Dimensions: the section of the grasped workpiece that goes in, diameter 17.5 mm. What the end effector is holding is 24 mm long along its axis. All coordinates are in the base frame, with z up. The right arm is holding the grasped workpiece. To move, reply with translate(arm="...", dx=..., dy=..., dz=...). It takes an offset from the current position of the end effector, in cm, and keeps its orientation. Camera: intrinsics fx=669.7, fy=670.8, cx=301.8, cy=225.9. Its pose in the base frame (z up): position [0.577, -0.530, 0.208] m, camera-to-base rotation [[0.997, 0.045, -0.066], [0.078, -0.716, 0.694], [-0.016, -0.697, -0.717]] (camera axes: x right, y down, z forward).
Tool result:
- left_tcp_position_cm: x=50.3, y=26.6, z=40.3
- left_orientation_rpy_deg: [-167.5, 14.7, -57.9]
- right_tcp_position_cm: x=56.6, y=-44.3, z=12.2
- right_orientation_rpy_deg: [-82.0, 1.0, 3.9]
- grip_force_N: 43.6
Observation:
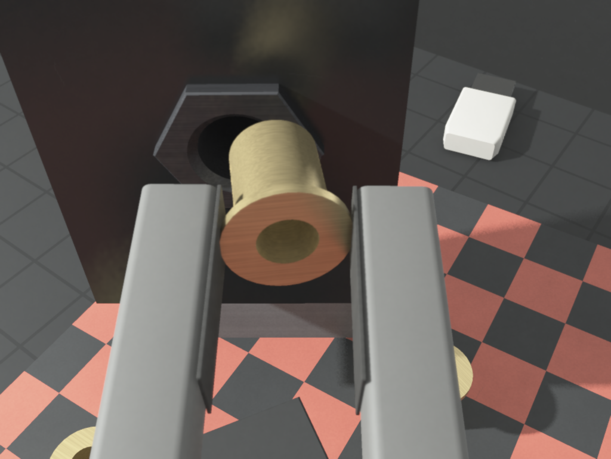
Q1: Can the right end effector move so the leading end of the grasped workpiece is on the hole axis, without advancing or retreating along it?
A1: translate(arm="right", dx=-0.8, dy=-0.1, dz=-0.8)

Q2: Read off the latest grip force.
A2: 43.6 N

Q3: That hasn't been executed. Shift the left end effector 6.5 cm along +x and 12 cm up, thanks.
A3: translate(arm="left", dx=6.5, dy=0.0, dz=12.0)
